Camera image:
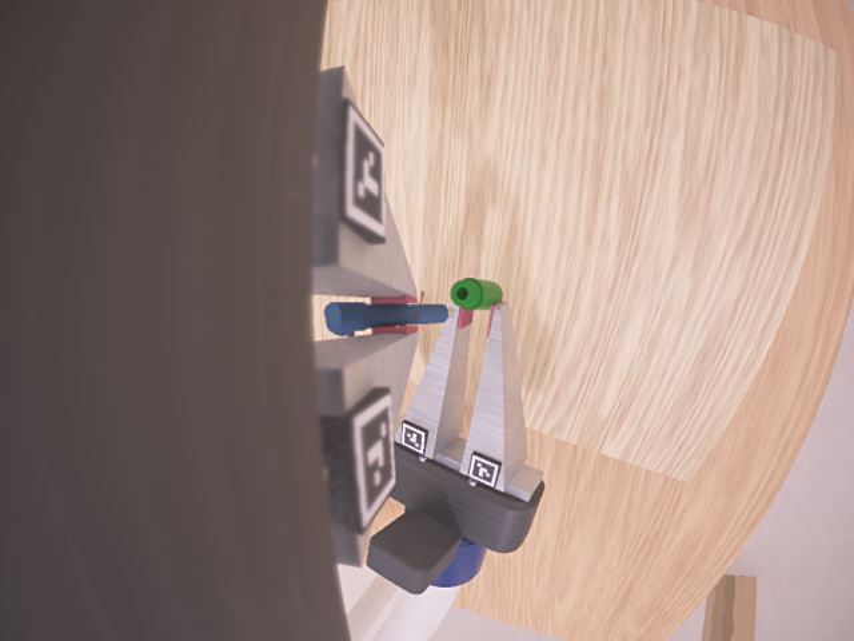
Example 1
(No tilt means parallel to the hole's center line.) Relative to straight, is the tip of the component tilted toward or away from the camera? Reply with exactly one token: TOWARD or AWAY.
TOWARD

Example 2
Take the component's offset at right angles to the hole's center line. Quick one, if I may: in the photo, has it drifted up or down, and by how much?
Down, 8.3 mm

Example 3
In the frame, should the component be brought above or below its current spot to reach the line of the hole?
Above
